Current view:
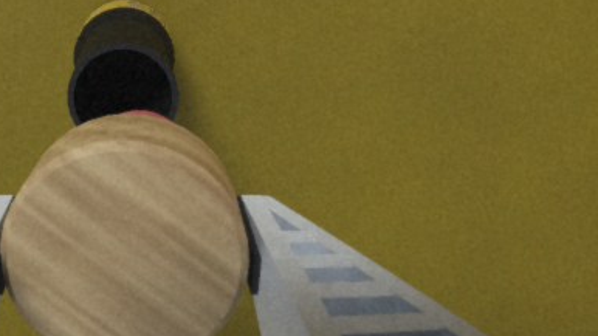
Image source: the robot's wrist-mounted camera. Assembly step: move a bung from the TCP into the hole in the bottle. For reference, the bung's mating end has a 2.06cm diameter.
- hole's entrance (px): [122, 97]
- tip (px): [139, 161]
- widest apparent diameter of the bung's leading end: 103 px
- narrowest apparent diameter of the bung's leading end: 99 px
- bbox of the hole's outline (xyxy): [73, 49, 171, 144]
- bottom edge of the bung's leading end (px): [139, 210]
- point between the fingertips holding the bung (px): [127, 211]
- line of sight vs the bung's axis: 15.7 degrees
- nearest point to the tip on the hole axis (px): [121, 139]
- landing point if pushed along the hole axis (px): [137, 115]
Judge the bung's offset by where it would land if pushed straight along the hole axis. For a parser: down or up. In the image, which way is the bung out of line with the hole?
down
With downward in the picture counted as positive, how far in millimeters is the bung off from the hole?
+3.9 mm
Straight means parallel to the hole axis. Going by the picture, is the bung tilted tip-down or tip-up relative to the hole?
tip-down
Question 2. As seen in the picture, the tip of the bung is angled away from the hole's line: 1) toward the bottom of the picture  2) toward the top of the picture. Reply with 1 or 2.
1
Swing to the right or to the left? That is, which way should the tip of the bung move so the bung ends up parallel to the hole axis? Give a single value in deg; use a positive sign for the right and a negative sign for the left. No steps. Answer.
-3.3
